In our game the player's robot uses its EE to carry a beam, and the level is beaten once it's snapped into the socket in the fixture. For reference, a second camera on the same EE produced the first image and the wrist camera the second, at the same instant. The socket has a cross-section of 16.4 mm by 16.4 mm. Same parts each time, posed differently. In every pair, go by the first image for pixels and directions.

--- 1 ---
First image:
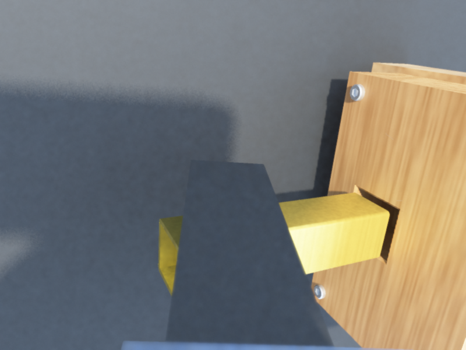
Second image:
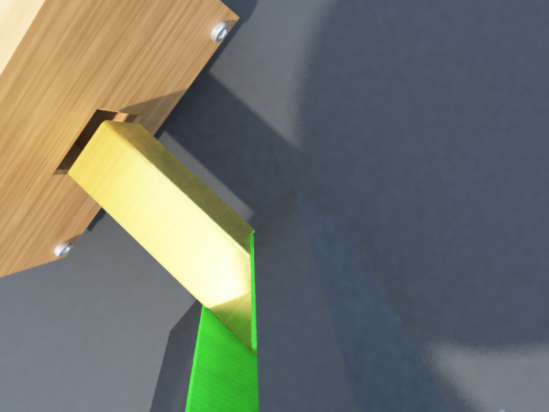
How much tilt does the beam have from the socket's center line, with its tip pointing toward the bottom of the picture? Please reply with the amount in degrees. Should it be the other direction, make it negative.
0
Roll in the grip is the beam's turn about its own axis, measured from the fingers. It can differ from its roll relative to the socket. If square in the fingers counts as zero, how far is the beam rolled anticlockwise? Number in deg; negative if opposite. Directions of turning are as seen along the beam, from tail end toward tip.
0
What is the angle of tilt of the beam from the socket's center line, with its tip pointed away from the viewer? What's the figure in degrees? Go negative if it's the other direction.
0
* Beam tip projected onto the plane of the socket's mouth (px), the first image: (370, 223)

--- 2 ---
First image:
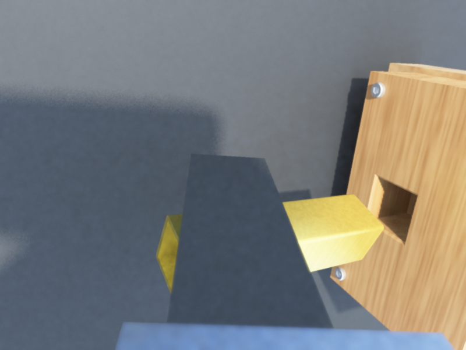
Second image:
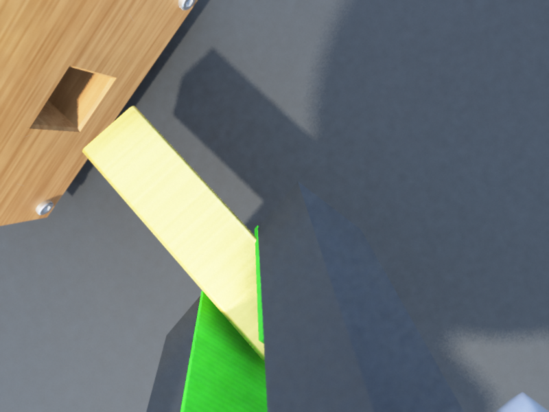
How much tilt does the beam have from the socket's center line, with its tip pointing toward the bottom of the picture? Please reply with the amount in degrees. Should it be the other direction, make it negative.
0
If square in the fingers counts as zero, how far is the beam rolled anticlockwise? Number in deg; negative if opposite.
-19
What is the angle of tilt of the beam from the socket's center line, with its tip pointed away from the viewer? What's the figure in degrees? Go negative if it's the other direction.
+6
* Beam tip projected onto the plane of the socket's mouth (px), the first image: (395, 219)
